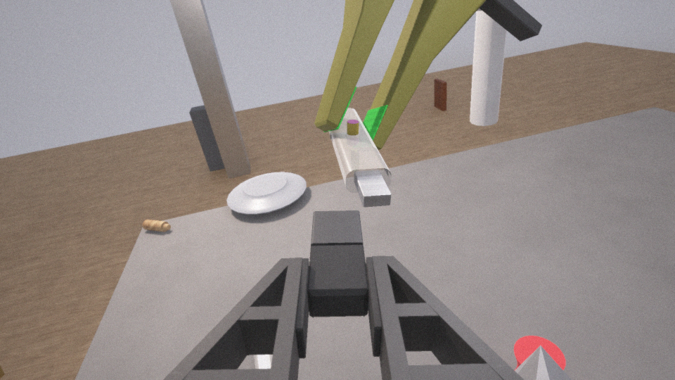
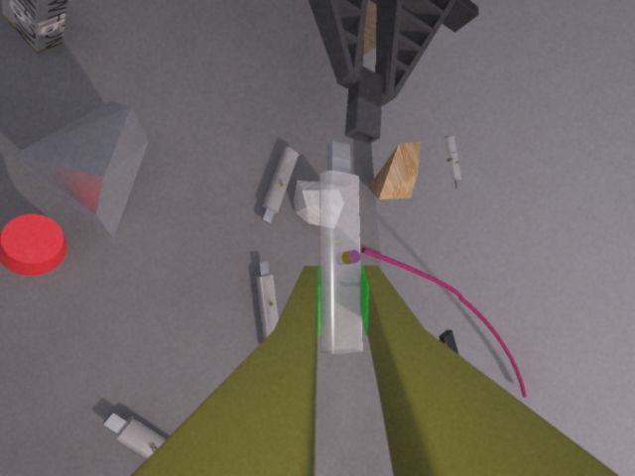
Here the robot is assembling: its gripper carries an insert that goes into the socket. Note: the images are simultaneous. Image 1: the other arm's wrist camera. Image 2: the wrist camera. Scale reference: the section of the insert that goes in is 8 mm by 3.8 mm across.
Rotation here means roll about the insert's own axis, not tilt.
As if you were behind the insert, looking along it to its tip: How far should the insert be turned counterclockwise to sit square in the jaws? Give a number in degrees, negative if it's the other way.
31
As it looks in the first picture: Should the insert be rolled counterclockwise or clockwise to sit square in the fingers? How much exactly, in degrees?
31° clockwise
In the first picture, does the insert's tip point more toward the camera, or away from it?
Toward
